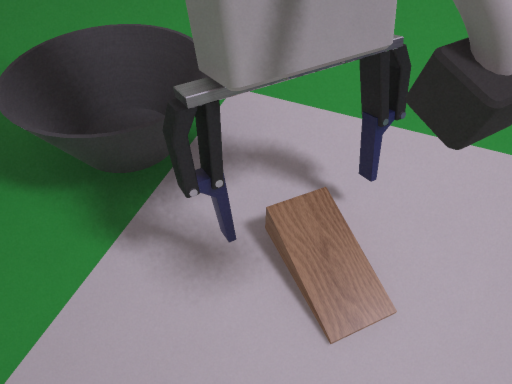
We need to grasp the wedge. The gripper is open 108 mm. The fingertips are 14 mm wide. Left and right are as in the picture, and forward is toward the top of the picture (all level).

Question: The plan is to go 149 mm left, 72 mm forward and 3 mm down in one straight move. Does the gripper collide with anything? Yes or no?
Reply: Yes
